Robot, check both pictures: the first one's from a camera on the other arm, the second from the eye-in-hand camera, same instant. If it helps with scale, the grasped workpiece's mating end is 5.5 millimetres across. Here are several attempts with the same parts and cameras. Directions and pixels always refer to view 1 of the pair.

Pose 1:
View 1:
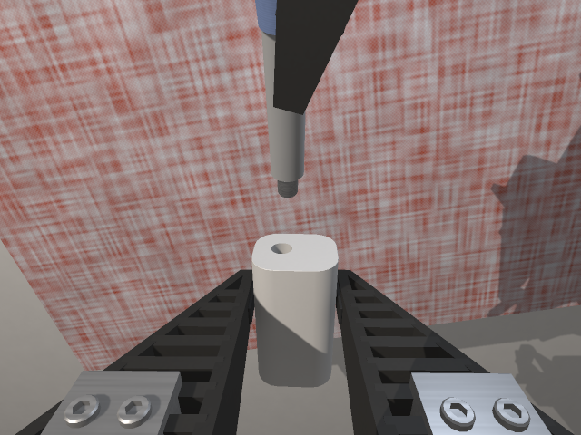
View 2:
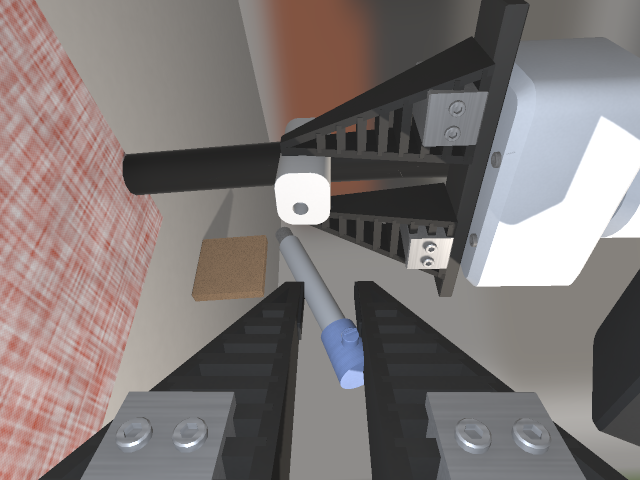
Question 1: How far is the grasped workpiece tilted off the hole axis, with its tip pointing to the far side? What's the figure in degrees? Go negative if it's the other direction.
25

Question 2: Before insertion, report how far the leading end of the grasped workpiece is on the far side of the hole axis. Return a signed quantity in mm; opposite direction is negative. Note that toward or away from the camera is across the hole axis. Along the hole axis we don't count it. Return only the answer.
4.7

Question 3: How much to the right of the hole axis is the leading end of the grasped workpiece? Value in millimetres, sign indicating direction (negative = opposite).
1.9

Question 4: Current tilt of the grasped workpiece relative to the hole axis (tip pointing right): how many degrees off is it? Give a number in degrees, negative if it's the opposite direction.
1

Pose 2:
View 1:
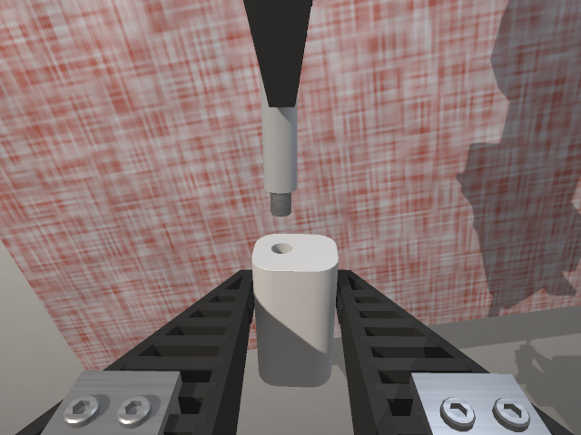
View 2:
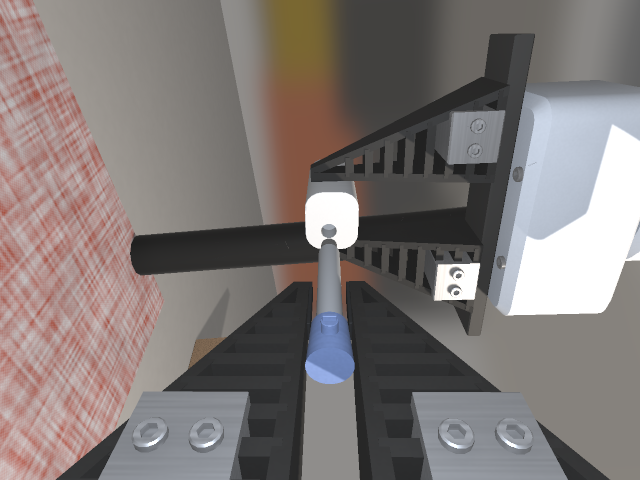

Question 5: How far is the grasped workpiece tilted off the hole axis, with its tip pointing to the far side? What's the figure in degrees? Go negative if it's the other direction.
0

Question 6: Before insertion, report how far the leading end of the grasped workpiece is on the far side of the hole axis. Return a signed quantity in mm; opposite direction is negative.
0.0

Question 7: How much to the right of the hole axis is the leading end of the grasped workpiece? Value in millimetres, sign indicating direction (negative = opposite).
0.0

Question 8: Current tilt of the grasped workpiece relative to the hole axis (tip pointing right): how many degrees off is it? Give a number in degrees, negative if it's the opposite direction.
0
